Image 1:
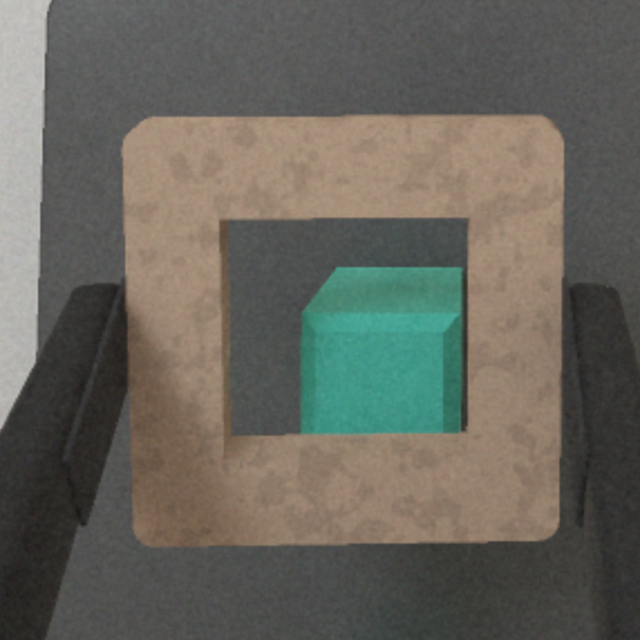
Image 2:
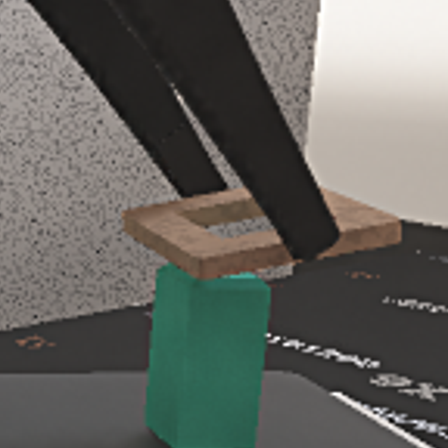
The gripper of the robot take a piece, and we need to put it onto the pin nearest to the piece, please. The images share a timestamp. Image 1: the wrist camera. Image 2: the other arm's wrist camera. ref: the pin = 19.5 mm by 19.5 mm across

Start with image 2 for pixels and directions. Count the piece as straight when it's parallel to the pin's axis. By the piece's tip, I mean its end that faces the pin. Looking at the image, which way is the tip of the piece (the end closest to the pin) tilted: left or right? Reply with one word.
right

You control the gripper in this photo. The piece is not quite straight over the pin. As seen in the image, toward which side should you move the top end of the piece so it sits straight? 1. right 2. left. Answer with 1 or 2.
1

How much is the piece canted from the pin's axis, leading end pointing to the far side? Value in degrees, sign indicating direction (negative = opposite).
+7

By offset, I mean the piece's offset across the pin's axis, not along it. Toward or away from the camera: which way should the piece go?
Toward the camera

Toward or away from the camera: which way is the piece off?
Away from the camera
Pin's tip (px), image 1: (379, 398)
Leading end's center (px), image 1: (348, 320)
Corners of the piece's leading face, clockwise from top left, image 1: (133, 116), (558, 114), (553, 514), (145, 520)
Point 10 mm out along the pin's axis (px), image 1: (372, 421)
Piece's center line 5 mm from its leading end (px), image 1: (346, 337)
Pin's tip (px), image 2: (213, 270)
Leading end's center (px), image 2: (253, 236)
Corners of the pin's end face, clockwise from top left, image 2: (168, 263), (229, 263), (260, 277), (195, 277)
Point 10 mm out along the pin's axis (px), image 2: (217, 228)
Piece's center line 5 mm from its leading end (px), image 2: (251, 216)
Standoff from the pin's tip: 7.6 mm
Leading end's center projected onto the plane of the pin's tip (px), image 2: (250, 267)
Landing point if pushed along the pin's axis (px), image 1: (355, 308)

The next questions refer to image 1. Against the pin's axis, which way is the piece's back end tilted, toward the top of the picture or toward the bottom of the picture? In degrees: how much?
Down, 11 degrees

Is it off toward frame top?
Yes

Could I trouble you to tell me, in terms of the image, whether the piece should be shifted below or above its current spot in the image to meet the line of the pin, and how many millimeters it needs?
Below, 10.6 mm
